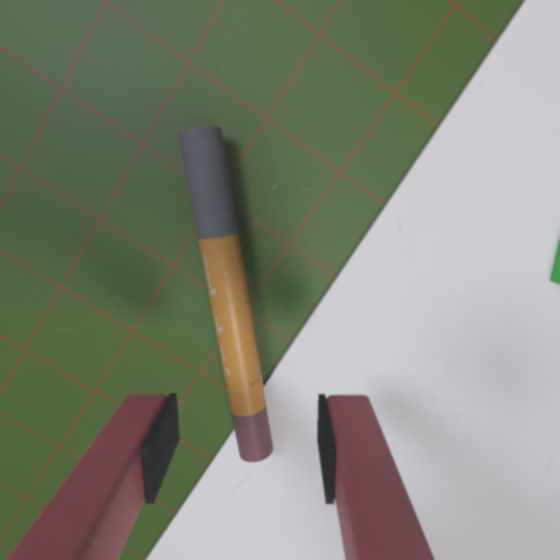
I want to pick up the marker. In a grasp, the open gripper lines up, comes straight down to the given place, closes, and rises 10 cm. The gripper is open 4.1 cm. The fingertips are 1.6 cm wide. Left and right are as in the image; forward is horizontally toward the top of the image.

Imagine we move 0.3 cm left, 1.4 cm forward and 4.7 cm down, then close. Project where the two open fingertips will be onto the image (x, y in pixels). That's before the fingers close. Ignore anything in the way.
(198, 318) and (300, 318)

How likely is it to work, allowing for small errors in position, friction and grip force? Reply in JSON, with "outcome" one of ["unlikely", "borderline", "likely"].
{"outcome": "unlikely"}
